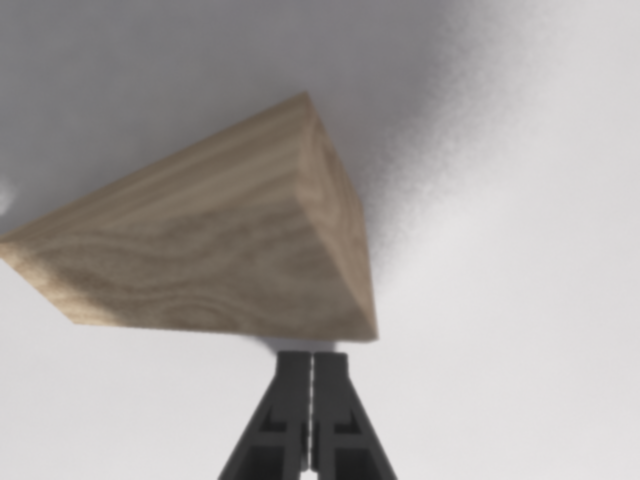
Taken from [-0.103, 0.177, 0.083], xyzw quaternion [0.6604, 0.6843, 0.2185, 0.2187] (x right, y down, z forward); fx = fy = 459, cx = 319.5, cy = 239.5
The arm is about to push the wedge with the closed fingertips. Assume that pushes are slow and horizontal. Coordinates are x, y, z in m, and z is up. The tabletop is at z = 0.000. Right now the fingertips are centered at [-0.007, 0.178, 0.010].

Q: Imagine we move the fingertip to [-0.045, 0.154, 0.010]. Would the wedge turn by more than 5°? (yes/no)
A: yes
